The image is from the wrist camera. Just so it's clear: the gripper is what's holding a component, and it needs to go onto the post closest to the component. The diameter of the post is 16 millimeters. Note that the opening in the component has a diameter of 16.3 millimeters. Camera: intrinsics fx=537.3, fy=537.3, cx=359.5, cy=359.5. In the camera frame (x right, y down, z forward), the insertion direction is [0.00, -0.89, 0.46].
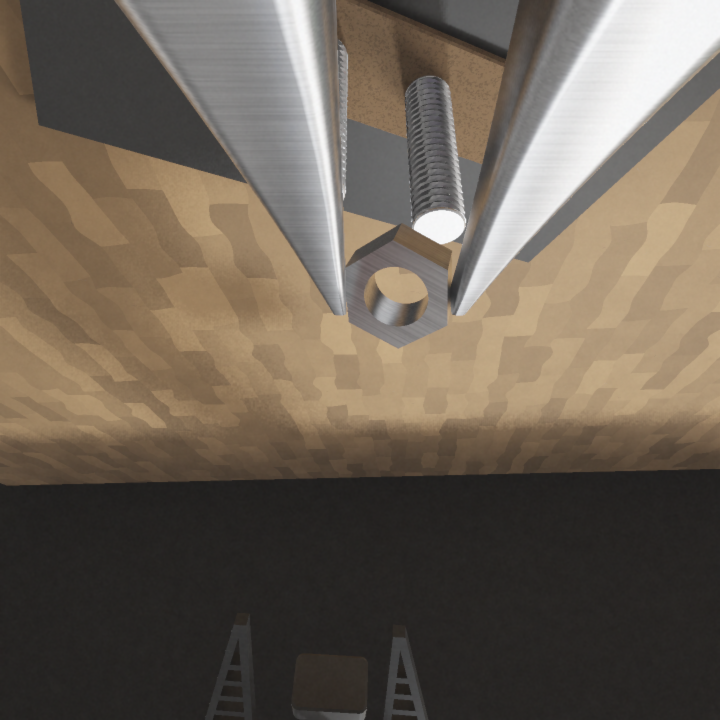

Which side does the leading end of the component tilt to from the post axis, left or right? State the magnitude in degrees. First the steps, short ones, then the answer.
Leading end at (404, 276)
10 mm back along its center line: (398, 291)
If it were straight, that would be at (405, 307)
The difference has a component of 5.7 px left
At about 3.88 px/mm, that's 5.7 / 3.88 = 1.5 mm
Its tail end leans asin(1.5 / 10) = 9° that way, so its leading end points right
Answer: 9° right
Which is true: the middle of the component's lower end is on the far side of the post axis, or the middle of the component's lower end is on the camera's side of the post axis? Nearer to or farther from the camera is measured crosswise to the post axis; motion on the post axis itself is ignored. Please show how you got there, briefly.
Leading end at (404, 276), post at (438, 228)
Gap along the axis ≈ 19.1 mm
Pushed straight on, it lands at (401, 221)
Its miss has a component of 9.8 px towards the camera
Scale that way ≈ 2.34 px/mm
Offset = 9.8 / 2.34 = 4.2 mm
Answer: Camera's side
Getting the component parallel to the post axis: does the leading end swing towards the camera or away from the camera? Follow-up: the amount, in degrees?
32° towards
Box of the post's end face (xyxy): [414, 210, 463, 244]
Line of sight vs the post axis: 49°
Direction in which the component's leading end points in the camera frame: [0.22, -0.52, 0.83]
